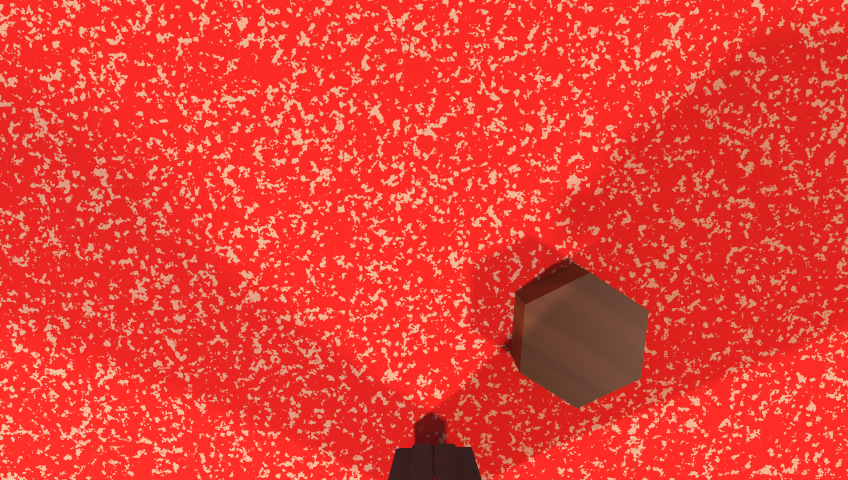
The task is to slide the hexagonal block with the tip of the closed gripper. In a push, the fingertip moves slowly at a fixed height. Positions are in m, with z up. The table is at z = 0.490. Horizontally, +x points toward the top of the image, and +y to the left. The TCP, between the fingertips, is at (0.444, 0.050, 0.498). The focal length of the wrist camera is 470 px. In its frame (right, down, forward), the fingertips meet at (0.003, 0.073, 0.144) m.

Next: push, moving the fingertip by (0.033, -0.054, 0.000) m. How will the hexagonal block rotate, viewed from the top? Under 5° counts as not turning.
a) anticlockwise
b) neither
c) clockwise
a

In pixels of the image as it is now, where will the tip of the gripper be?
(617, 374)

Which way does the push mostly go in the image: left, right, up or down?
right

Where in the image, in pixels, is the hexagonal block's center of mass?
(575, 333)
